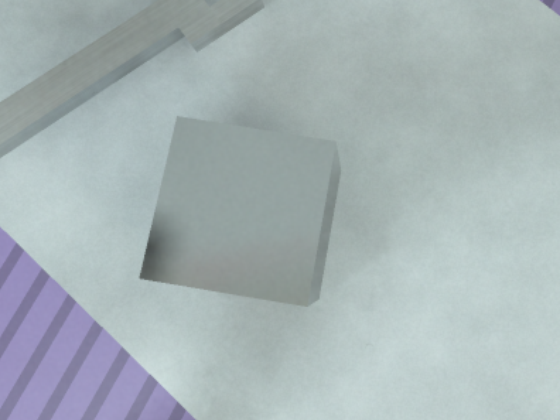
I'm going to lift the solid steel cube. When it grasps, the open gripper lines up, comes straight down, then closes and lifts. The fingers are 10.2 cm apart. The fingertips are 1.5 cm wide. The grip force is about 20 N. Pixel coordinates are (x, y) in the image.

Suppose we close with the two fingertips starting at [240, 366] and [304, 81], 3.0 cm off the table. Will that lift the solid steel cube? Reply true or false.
true
